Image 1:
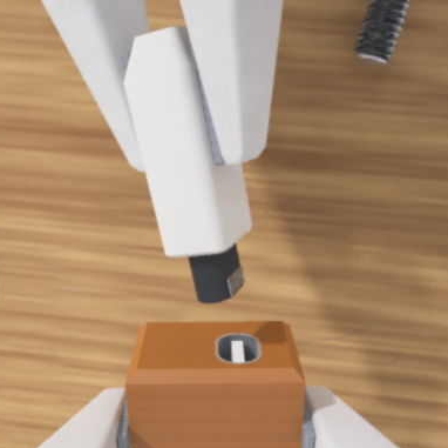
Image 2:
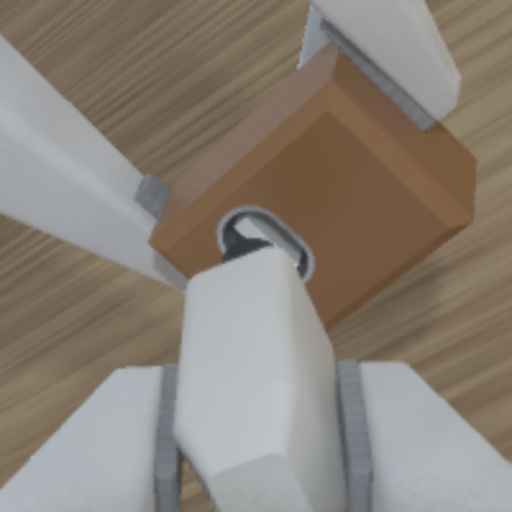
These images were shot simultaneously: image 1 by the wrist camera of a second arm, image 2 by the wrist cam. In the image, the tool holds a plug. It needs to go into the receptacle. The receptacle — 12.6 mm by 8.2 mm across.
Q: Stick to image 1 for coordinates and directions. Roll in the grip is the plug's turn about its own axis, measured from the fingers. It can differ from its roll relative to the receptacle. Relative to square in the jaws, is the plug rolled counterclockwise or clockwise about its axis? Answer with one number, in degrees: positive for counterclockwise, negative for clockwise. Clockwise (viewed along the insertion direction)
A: 22.4
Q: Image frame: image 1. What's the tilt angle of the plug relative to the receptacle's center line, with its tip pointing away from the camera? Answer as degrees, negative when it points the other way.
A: -2.7
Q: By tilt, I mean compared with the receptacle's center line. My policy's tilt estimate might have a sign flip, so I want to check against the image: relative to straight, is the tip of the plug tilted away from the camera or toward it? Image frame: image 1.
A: The tip is tilted toward the camera.
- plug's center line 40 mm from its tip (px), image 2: (263, 472)
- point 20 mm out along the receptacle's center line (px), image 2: (238, 336)
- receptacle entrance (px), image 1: (238, 348)
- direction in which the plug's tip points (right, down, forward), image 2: [-0.02, -0.46, 0.89]
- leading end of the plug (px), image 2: (259, 280)
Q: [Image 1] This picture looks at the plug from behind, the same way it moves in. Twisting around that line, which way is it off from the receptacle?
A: Clockwise.
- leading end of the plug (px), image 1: (221, 292)
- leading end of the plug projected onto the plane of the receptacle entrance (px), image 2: (276, 227)
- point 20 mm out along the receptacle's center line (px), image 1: (238, 254)
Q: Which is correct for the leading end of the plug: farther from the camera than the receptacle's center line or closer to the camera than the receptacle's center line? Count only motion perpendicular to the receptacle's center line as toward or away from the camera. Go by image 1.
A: closer
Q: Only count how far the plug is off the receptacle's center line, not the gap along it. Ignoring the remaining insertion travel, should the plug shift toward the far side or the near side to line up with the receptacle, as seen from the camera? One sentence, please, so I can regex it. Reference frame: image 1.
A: It should shift toward the far side.
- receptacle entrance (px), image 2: (265, 249)
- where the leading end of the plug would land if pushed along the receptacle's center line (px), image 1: (221, 351)
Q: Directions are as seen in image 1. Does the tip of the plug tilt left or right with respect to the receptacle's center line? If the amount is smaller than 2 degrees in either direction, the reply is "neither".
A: right
